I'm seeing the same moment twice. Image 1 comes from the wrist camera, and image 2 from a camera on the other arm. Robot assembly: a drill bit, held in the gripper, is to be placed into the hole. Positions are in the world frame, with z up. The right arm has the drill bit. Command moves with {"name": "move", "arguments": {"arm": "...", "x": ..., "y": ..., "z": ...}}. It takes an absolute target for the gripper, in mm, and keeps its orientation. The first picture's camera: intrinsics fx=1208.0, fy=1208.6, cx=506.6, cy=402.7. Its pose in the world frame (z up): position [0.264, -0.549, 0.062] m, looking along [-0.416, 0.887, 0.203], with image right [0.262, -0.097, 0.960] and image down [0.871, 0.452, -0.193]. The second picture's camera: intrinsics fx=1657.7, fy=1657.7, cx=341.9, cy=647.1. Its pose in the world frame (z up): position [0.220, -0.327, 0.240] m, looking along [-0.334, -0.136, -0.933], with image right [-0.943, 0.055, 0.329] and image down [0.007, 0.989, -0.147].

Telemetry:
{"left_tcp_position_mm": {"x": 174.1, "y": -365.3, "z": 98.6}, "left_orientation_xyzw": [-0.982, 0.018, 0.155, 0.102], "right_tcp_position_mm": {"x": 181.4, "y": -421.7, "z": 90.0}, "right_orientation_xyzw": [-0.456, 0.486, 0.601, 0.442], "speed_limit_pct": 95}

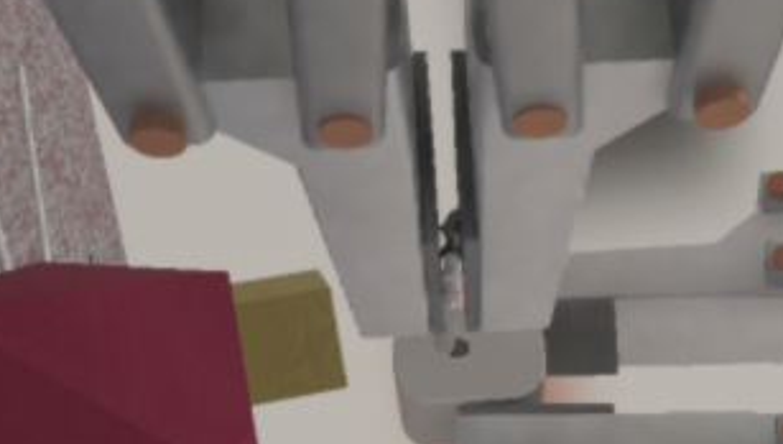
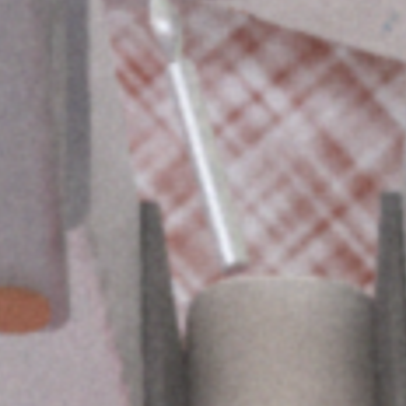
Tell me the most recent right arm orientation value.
[-0.456, 0.486, 0.601, 0.442]

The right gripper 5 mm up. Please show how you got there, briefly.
Now at {"x": 181.4, "y": -421.7, "z": 90.0}
Move by {"x": 0.0, "y": 0.0, "z": 5.0}
x: 181.4 + 0.0 = 181.4
y: -421.7 + 0.0 = -421.7
z: 90.0 + 5.0 = 95.0
So: {"name": "move", "arguments": {"arm": "right", "x": 181.4, "y": -421.7, "z": 95.0}}
